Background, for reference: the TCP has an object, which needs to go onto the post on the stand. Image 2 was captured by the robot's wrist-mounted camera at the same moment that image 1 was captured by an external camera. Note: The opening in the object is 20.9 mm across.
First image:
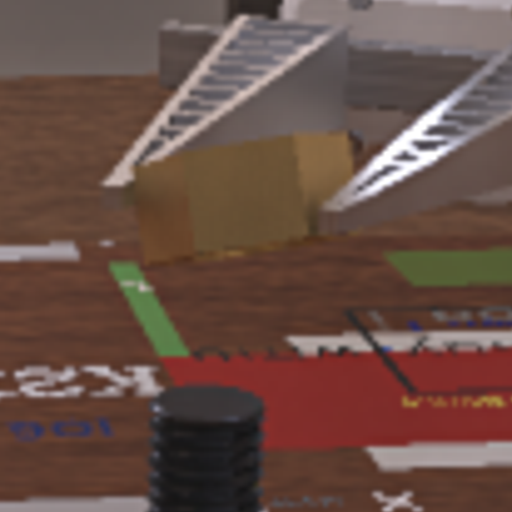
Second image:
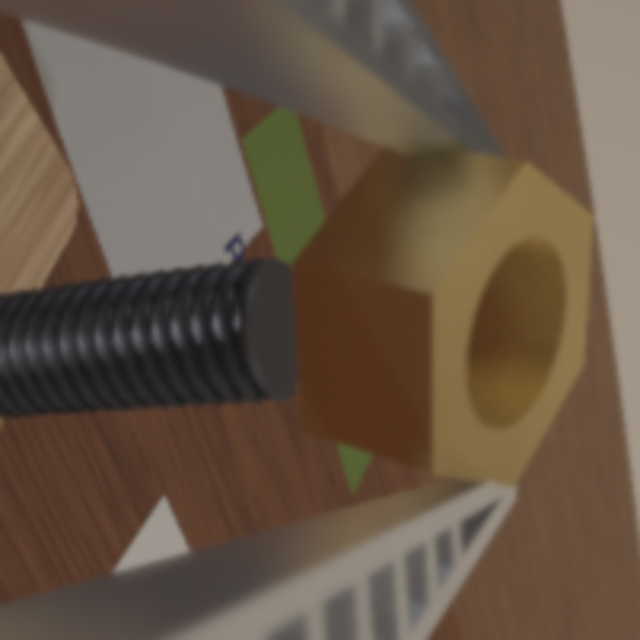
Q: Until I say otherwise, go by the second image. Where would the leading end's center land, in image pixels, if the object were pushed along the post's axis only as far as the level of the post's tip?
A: [220, 316]
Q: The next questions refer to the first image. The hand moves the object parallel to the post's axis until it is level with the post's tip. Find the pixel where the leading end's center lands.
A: [249, 374]
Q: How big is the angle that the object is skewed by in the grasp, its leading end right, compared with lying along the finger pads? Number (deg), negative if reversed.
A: 15
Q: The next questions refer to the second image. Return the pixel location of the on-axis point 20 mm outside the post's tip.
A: [424, 318]
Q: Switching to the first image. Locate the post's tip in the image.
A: [207, 400]
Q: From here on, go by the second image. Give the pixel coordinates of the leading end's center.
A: [387, 302]
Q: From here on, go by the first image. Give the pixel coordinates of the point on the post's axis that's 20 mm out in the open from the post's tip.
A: [211, 283]
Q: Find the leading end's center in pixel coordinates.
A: [253, 250]
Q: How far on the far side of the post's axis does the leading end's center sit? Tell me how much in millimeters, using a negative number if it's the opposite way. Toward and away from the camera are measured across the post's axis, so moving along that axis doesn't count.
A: 15.1
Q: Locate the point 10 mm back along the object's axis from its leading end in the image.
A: [244, 191]
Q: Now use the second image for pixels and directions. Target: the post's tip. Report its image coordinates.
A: [283, 328]
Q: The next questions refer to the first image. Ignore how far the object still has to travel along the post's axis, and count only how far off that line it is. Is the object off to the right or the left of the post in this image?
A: The right
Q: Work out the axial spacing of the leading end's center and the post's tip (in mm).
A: 21.7
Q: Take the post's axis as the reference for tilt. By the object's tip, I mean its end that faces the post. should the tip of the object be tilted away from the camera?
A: yes
